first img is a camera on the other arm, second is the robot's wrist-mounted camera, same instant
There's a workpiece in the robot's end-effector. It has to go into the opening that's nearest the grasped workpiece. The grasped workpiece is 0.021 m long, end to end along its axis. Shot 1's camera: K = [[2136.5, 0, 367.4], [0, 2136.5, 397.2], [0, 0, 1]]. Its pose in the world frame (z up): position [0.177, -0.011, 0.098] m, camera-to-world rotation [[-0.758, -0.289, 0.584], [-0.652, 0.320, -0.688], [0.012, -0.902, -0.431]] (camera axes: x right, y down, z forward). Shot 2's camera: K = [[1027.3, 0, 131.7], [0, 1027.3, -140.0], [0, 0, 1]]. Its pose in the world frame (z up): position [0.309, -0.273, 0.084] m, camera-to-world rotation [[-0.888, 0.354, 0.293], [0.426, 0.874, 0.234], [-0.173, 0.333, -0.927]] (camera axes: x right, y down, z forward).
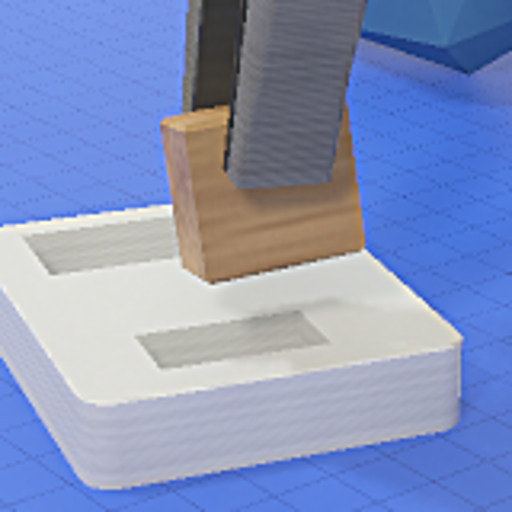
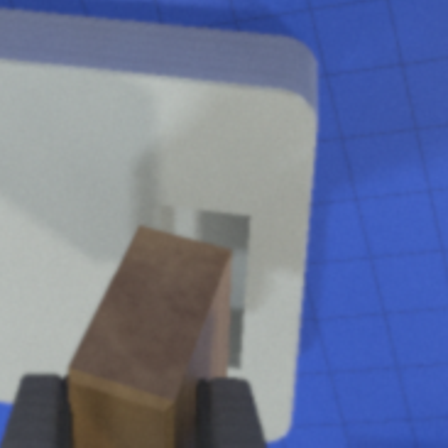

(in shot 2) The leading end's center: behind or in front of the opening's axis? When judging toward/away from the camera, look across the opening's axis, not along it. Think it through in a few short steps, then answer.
Shot 2: leading end at (185, 308), opening at (197, 288)
Shot 1: leading end at (274, 262), opening at (232, 339)
Let g be the gap along the axis, d the offset away from shot 2's camera, and s the offset to the right in shot 2
s ≈ -0.9 mm
In shot 2 it looks 2.3 mm out along the axis: 0.68 g + 0.74 d = 2.3
In shot 1 it looks 10.0 mm out along the axis: 0.91 g - 0.1 d - 0.39 s = 10.0
Solving: g = 9.9 mm, d = -6.0 mm
So: in front
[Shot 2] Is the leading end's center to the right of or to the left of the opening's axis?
left
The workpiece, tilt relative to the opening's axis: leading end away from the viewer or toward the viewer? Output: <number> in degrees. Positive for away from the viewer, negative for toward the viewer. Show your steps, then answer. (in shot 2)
Leading end at (185, 308)
10 mm back along its center line: (156, 381)
If it were straight, that would be at (173, 380)
The difference has a component of 6.5 px away from the viewer
At about 7.4 px/mm, that's 6.5 / 7.4 = 0.9 mm
Its rear end leans asin(0.9 / 10) = 5° that way, so its leading end points toward the viewer
So: -5
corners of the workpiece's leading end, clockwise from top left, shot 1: (189, 272), (334, 240), (359, 252), (211, 284)
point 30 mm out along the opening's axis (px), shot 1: (228, 120)
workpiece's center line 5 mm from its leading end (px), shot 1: (268, 225)
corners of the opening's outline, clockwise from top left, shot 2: (151, 203), (250, 215), (240, 369), (147, 355)
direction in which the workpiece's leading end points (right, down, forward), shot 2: [0.35, -0.38, 0.86]
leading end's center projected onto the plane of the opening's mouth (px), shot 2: (196, 247)
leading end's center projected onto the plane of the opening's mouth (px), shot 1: (274, 331)
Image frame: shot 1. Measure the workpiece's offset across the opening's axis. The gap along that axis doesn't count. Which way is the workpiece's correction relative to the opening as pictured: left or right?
Left
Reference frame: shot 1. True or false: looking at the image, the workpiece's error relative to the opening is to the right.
True
